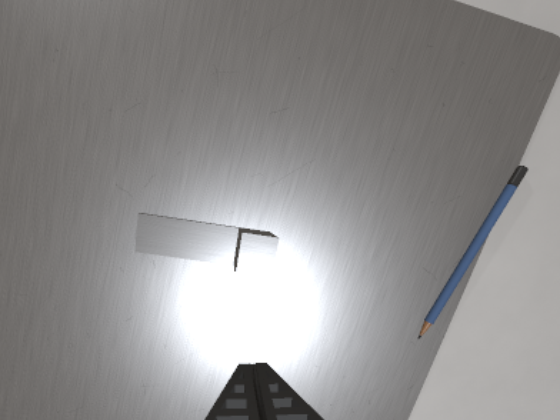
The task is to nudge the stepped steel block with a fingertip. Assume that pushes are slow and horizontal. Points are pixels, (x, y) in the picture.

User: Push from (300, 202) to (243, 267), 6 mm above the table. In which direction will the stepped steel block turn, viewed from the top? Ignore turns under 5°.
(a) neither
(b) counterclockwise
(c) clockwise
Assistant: c
